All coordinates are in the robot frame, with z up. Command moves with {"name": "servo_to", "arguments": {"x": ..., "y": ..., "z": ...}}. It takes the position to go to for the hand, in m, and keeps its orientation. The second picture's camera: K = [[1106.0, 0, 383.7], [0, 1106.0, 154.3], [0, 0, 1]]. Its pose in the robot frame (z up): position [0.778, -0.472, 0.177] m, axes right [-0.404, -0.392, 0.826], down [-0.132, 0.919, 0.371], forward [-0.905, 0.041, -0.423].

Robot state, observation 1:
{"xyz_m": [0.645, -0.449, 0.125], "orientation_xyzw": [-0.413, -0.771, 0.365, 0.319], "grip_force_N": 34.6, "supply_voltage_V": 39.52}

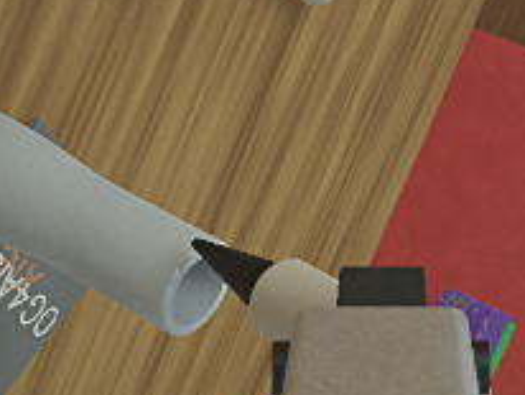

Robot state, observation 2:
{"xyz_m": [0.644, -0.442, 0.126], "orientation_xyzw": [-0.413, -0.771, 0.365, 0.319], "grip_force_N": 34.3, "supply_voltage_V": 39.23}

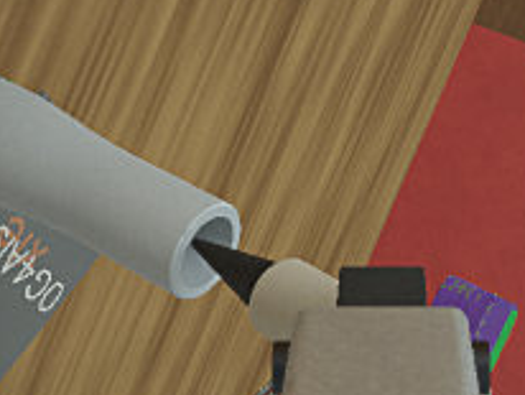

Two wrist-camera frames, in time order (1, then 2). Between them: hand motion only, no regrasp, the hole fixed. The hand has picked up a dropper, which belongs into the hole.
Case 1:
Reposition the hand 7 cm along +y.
{"name": "servo_to", "arguments": {"x": 0.644, "y": -0.372, "z": 0.126}}
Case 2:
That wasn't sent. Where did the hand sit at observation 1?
[0.645, -0.449, 0.125]
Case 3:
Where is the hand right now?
[0.644, -0.442, 0.126]
